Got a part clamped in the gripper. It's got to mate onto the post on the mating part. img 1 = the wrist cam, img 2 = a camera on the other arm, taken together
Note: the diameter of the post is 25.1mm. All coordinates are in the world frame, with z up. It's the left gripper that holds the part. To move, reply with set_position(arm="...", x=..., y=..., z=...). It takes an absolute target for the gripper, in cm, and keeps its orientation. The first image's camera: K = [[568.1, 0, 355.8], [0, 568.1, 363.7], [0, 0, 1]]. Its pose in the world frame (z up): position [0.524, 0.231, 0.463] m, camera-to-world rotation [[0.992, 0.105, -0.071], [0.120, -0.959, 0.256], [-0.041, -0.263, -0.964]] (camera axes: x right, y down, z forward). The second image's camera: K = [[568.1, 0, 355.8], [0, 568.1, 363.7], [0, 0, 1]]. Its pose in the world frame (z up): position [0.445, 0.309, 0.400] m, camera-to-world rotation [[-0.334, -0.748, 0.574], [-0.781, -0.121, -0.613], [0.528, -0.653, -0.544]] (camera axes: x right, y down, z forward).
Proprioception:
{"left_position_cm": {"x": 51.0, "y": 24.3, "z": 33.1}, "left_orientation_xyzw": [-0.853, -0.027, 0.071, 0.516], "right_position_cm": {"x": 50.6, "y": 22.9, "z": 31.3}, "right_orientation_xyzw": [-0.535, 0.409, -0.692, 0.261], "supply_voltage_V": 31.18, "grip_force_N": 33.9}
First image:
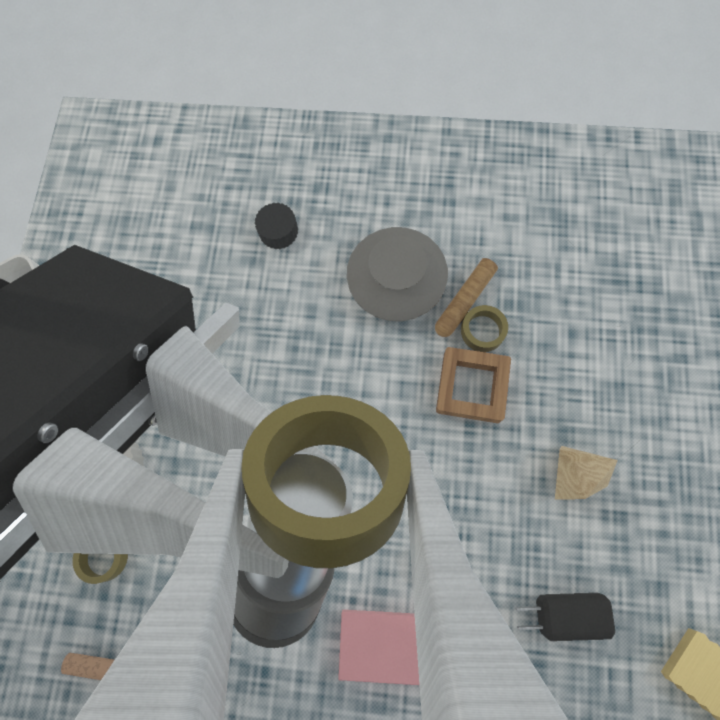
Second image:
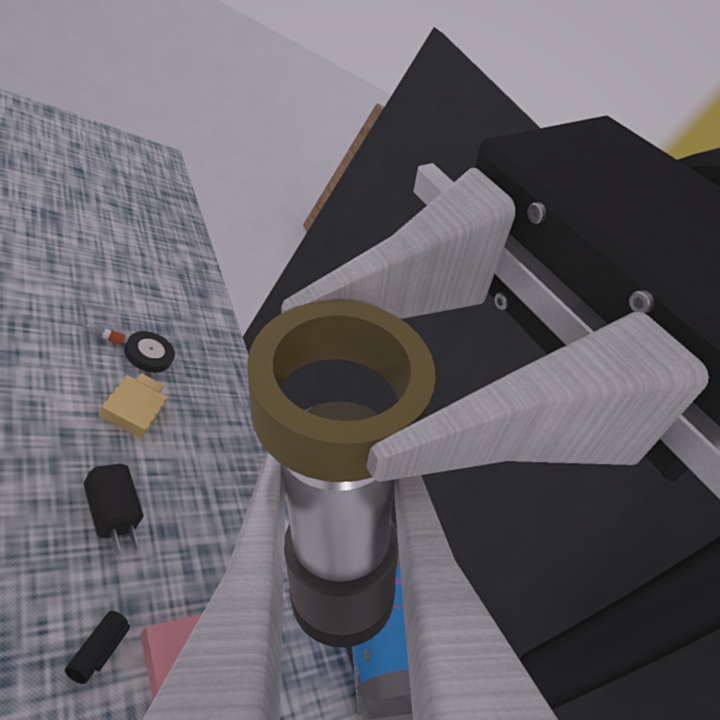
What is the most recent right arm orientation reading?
[-0.535, 0.409, -0.692, 0.261]

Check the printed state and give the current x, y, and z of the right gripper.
{"x": 50.6, "y": 22.9, "z": 31.3}
